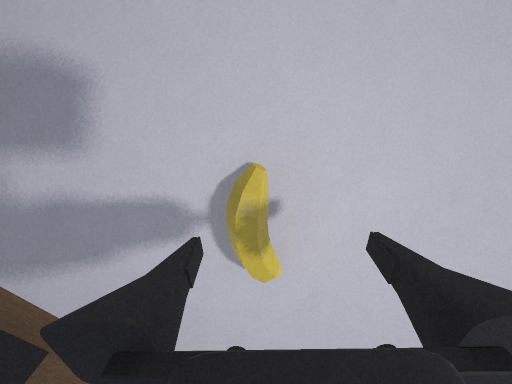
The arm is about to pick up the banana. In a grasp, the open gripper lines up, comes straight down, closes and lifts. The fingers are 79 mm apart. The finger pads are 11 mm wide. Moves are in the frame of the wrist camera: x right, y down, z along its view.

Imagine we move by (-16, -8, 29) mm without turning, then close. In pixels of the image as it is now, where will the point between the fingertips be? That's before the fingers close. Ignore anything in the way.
(251, 218)

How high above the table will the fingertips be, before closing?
16 mm

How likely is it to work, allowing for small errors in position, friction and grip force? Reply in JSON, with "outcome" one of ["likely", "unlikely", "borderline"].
{"outcome": "borderline"}

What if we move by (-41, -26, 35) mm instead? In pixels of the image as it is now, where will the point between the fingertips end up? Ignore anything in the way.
(212, 189)

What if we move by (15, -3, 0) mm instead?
(315, 237)
